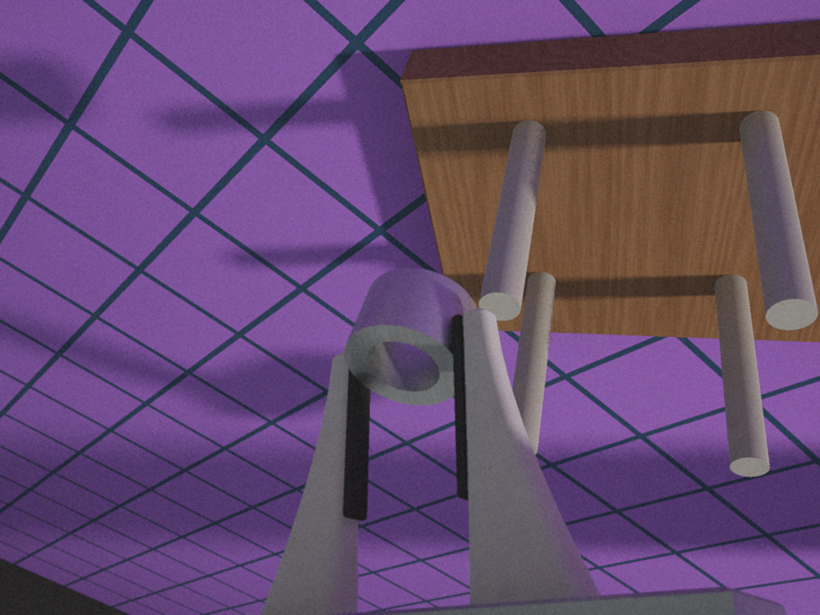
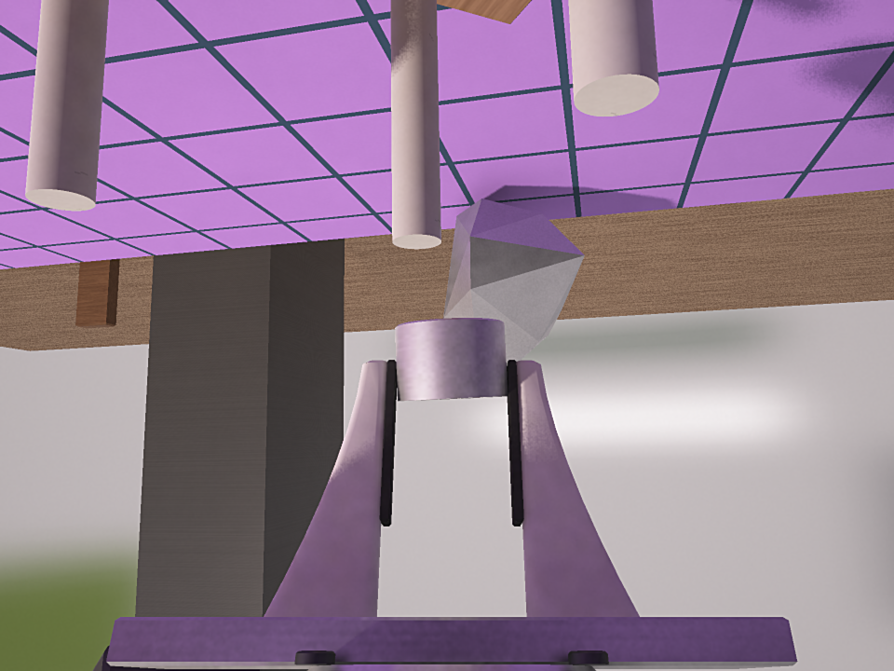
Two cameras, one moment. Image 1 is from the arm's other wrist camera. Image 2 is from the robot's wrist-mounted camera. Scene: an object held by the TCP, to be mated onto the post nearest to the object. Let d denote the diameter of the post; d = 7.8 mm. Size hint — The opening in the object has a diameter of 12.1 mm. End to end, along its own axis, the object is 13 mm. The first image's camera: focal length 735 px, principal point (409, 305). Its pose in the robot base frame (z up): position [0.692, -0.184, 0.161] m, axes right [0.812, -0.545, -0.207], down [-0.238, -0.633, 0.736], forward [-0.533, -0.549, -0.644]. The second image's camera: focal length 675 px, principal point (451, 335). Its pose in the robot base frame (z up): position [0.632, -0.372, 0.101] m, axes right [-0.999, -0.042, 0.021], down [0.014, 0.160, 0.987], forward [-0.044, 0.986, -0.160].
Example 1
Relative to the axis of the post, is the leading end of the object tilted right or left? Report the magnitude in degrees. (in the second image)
1° left
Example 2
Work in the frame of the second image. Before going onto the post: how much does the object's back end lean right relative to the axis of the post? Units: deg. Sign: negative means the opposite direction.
1
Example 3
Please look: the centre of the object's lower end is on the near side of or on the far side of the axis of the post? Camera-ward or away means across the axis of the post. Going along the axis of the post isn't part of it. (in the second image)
far side
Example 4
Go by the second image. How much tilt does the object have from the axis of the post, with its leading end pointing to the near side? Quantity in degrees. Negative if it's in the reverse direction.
3
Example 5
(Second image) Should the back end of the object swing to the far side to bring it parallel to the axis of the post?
no
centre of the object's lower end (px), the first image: (422, 308)
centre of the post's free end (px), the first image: (499, 306)
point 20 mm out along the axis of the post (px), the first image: (484, 394)
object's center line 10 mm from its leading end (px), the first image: (407, 352)
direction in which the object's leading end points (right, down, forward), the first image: [0.26, -0.70, 0.66]
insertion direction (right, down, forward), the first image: [0.21, -0.74, 0.64]
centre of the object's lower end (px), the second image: (449, 324)
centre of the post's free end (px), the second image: (416, 242)
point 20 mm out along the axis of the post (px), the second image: (418, 367)
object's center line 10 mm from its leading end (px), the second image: (452, 381)
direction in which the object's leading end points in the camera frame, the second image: [-0.04, -0.99, 0.10]
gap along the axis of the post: 10.9 mm
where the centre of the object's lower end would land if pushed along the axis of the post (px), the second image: (448, 265)
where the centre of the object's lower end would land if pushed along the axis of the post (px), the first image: (434, 264)
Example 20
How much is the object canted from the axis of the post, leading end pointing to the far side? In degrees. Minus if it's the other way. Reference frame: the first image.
2
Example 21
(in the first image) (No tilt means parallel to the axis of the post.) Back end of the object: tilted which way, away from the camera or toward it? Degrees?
Toward the camera, 2°
